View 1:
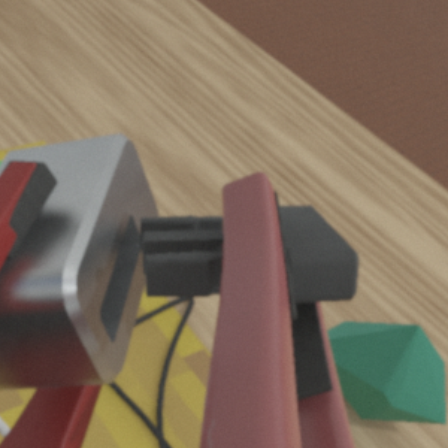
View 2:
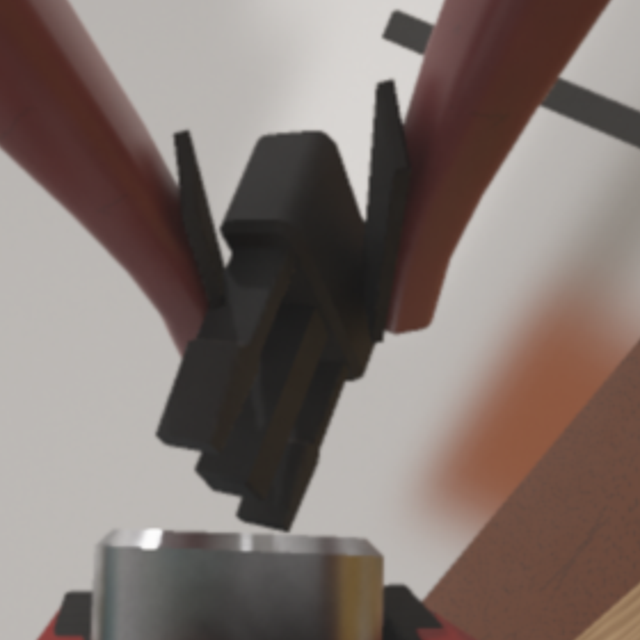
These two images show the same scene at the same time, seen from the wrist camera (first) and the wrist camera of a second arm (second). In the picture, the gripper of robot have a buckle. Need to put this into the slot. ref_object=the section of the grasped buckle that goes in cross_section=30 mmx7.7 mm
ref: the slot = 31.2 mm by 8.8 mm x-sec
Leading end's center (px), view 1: (143, 254)
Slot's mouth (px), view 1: (122, 275)
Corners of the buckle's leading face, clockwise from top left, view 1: (140, 217), (145, 259), (146, 298), (140, 250)
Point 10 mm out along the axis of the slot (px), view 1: (168, 270)
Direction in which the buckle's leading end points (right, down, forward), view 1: [-0.99, 0.03, -0.11]
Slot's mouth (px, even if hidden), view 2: (267, 538)
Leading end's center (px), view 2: (228, 488)
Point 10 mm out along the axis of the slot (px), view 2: (269, 457)
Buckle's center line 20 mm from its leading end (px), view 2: (283, 349)
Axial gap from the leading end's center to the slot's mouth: 6 mm
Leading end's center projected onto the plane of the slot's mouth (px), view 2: (226, 537)
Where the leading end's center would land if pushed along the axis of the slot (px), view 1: (114, 257)
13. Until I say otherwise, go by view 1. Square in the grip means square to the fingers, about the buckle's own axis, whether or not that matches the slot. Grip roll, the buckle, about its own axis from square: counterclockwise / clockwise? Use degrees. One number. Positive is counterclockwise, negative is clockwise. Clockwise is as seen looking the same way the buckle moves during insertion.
-16
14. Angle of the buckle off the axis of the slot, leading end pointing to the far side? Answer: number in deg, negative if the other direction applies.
-22
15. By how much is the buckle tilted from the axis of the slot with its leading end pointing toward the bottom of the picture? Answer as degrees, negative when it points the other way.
-4
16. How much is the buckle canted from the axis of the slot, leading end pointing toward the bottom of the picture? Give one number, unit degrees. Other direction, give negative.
-4
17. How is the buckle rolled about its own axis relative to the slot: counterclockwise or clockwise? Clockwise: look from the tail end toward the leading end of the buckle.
Clockwise
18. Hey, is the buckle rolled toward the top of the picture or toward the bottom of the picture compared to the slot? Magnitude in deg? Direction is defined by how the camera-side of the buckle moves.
21° up
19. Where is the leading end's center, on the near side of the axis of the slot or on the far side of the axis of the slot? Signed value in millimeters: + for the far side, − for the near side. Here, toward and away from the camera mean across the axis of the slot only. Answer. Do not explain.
-3
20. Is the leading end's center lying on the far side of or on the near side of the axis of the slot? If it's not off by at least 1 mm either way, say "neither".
Near side
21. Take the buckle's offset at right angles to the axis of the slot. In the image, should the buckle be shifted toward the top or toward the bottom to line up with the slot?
Toward the bottom
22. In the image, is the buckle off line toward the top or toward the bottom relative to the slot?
Toward the top
